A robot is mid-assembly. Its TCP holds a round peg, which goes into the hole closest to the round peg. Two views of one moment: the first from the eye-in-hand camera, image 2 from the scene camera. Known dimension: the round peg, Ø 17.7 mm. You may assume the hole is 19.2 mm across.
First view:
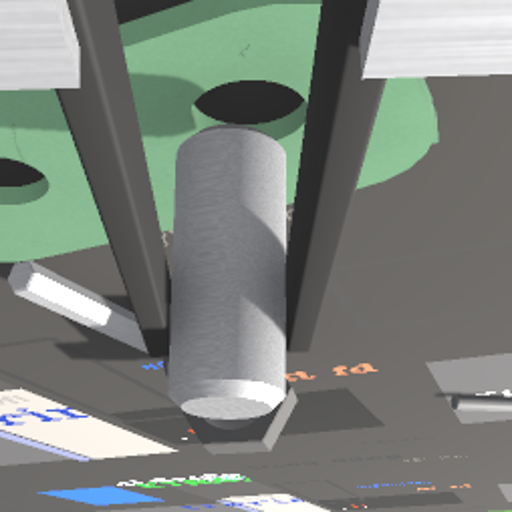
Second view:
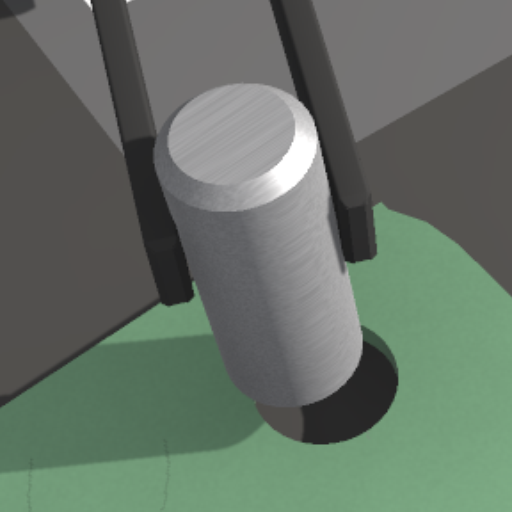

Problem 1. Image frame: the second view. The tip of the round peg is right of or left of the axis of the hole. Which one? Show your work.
Leading end at [295, 355], hole at [324, 380]
Gap along the axis ≈ 6.2 mm
Pushed straight in, it lands at [300, 381]
Its miss has a component of 23.7 px left
Scale that way ≈ 7.73 px/mm
Offset = 23.7 / 7.73 = 3.1 mm
Answer: Left
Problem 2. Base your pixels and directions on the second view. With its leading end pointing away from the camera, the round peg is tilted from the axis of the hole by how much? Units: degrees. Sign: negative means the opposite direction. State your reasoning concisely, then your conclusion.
Leading end at [295, 355]
30 mm back along its center line: [253, 211]
If it were straight, that would be at [265, 213]
The difference has a component of 4.9 px farther from the camera
At about 7.11 px/mm, that's 4.9 / 7.11 = 0.7 mm
Its tail end leans asin(0.7 / 30) = 1° that way, so its leading end points closer to the camera
Answer: -1
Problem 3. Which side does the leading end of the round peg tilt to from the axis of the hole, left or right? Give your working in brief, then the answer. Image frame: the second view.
Leading end at [295, 355]
30 mm back along its center line: [253, 211]
If it were straight, that would be at [265, 213]
The difference has a component of 10.9 px left
At about 8.94 px/mm, that's 10.9 / 8.94 = 1.2 mm
Its tail end leans asin(1.2 / 30) = 2° that way, so its leading end points right
Answer: Right
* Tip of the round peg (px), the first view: [231, 147]
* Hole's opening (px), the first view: [249, 114]
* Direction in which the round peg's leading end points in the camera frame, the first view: [0.02, -0.98, 0.21]
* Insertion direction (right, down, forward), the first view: [-0.02, -0.98, 0.19]
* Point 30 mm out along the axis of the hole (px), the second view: [299, 244]
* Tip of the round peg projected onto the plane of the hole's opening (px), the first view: [230, 112]
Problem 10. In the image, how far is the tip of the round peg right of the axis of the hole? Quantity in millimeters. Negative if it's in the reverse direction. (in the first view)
-3.0
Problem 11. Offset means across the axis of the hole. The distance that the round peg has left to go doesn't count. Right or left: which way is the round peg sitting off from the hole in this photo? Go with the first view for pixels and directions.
left
